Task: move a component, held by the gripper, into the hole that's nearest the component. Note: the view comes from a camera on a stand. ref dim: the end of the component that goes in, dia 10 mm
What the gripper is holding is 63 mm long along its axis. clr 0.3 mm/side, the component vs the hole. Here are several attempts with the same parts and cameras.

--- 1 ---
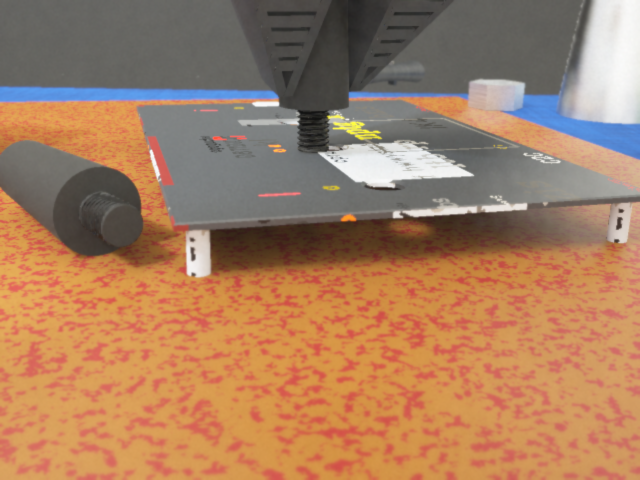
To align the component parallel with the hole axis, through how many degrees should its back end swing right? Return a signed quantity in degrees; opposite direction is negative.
0

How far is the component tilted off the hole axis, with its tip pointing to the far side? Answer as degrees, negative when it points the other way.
0

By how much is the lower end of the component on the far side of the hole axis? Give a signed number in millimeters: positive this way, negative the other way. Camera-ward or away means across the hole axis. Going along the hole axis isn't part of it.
-7
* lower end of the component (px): (313, 149)
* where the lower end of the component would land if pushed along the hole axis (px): (313, 151)

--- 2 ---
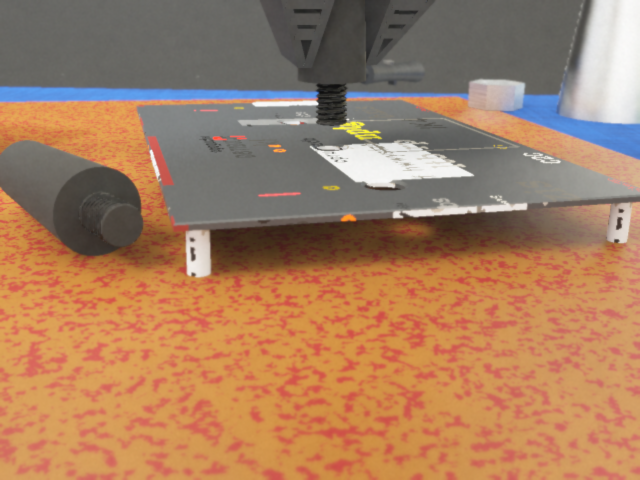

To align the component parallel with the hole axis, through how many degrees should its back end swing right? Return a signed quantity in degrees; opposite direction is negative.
1

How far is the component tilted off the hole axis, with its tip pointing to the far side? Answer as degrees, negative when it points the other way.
1

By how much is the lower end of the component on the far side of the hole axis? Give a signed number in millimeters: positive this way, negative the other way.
2
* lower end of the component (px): (331, 123)
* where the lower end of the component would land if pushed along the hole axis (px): (330, 145)

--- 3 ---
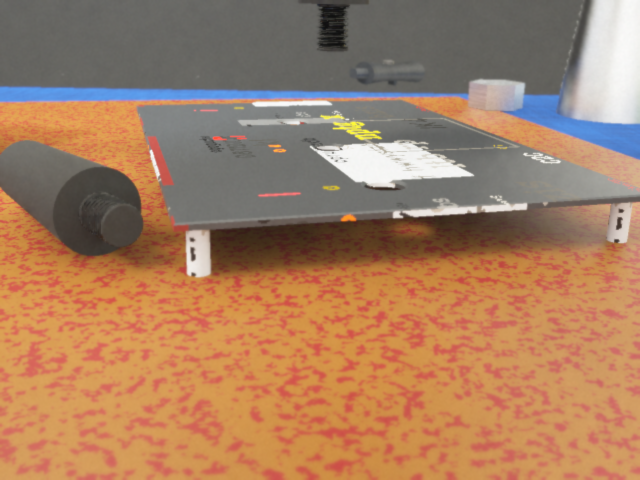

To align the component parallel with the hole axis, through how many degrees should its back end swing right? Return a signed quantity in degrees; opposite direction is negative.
0

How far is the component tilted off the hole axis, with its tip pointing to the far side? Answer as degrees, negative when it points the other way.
0

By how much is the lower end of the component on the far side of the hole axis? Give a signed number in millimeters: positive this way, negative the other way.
0
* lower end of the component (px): (332, 50)
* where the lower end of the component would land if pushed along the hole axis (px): (330, 147)

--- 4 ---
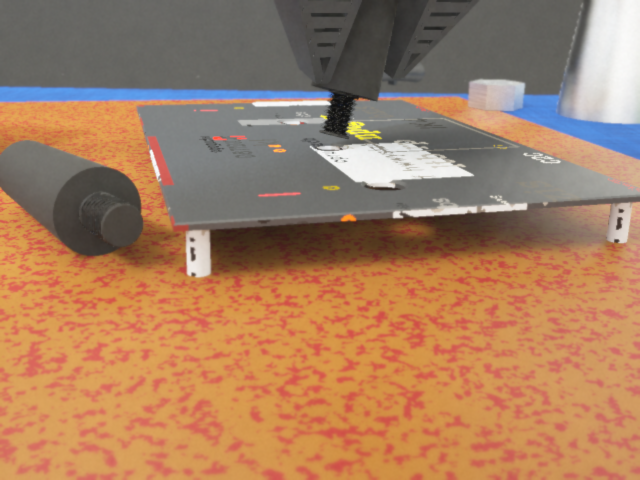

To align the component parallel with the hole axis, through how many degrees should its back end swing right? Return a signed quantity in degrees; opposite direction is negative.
-12

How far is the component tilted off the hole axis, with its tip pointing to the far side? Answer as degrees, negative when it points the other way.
-9

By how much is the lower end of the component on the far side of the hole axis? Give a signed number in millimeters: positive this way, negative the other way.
-1
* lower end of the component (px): (333, 135)
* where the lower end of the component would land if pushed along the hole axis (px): (333, 148)

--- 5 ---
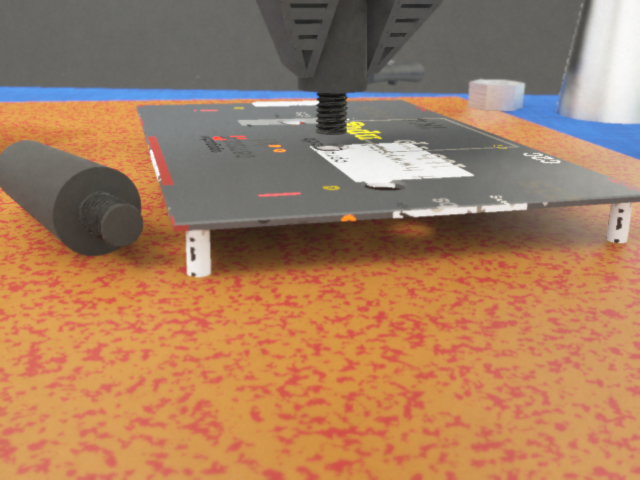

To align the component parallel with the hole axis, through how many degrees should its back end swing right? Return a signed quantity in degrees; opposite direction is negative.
0

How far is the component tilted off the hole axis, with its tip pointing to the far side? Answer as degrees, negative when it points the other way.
0

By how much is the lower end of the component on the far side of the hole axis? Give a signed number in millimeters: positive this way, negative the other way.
0
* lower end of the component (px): (331, 132)
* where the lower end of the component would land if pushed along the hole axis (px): (330, 147)

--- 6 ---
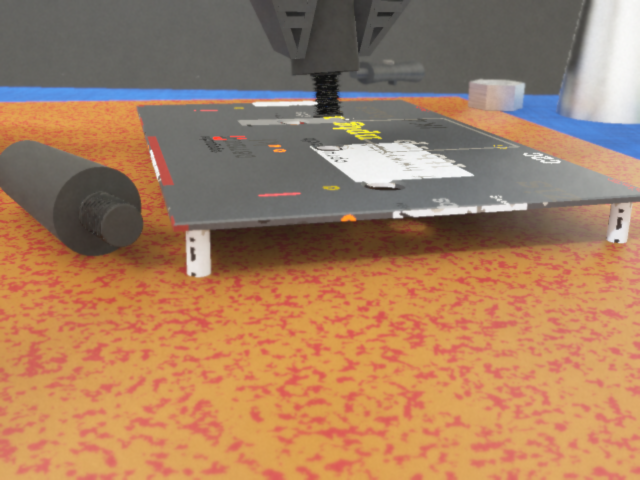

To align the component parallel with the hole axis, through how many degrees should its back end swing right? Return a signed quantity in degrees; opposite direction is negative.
5

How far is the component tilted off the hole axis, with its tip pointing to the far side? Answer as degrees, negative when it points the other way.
-7

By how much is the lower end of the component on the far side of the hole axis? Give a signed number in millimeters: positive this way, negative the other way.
1
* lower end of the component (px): (328, 116)
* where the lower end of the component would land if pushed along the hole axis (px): (327, 146)

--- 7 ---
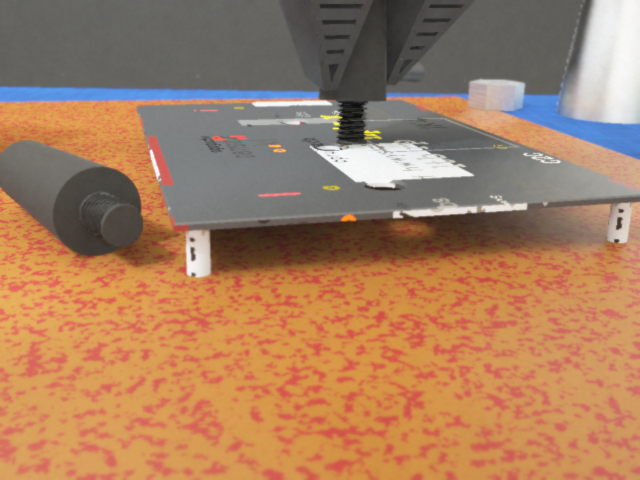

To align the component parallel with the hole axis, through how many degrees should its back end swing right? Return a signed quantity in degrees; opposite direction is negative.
0

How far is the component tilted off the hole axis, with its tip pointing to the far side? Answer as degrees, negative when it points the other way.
-6

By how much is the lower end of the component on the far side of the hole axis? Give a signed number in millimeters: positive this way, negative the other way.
2
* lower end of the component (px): (351, 143)
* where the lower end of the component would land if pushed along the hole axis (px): (351, 146)

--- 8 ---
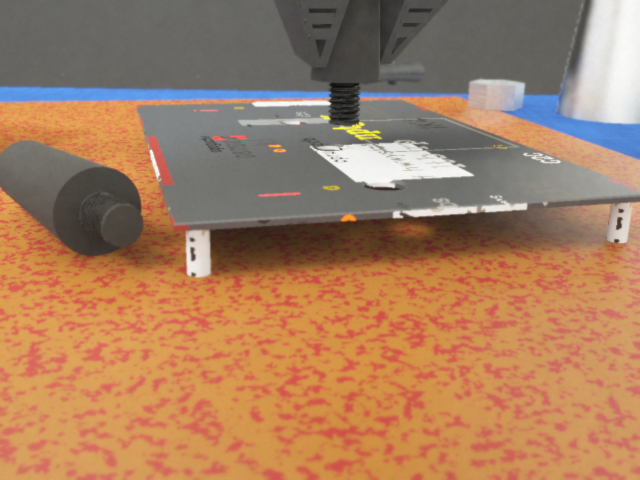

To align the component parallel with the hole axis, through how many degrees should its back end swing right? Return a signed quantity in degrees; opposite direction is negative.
0

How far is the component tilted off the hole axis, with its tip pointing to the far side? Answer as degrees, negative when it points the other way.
0

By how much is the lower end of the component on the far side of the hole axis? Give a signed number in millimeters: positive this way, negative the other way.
0
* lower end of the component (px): (343, 123)
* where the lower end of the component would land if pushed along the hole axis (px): (343, 147)
